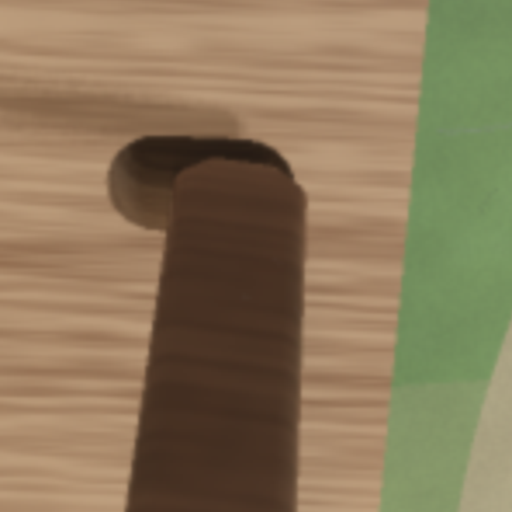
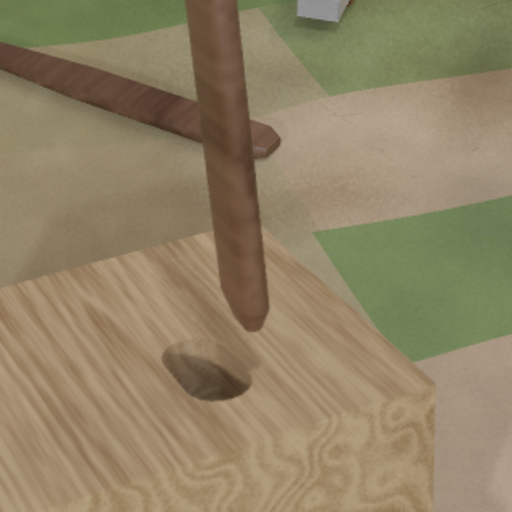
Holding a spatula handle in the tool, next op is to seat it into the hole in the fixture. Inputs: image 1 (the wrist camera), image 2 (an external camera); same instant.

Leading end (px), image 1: (242, 174)
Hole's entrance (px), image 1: (200, 185)
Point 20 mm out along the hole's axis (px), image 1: (198, 282)
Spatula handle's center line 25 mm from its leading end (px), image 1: (229, 311)
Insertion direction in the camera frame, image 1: [-0.02, -0.42, 0.91]
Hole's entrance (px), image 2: (206, 369)
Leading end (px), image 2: (247, 320)
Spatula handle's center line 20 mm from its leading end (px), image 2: (233, 200)
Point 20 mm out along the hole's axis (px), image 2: (197, 255)
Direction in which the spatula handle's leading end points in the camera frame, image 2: [0.11, 0.85, 0.52]
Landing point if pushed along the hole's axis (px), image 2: (250, 370)
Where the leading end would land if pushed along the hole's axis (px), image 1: (241, 134)
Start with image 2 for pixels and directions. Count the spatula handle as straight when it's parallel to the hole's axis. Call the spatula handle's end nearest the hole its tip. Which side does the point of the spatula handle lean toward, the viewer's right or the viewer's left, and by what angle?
The viewer's right, 3°
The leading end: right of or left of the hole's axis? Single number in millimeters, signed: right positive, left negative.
6.8
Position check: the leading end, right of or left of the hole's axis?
Right
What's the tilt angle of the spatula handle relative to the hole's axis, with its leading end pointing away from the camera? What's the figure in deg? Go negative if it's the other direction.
-2
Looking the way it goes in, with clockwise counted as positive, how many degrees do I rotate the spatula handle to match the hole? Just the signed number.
-5
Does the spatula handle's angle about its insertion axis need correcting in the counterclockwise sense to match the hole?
Yes.
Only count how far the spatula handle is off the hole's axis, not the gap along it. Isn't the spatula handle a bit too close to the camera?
Yes
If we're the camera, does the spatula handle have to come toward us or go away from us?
away from us
